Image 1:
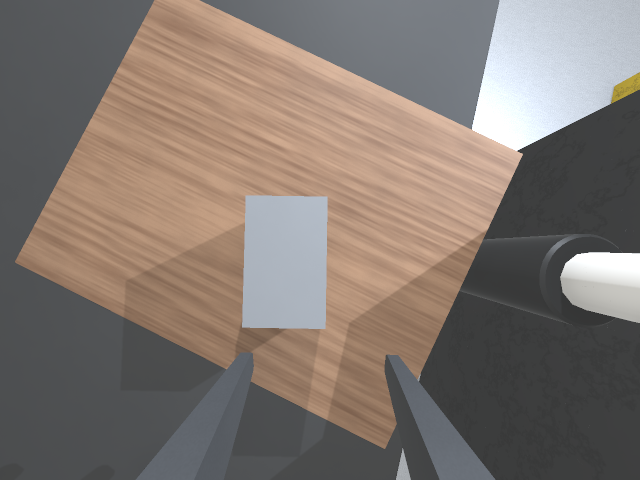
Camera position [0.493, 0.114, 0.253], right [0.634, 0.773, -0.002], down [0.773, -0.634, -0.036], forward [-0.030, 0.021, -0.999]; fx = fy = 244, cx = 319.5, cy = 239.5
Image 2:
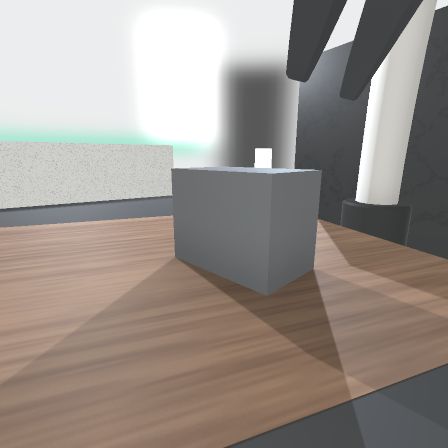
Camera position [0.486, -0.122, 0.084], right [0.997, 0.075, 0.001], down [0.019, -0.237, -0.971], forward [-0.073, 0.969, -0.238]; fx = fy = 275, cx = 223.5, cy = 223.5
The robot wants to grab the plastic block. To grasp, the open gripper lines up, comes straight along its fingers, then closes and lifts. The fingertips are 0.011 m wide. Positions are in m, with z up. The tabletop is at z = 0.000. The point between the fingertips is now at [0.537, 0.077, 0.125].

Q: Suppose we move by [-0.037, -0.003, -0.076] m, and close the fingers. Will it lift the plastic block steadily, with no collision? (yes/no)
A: yes
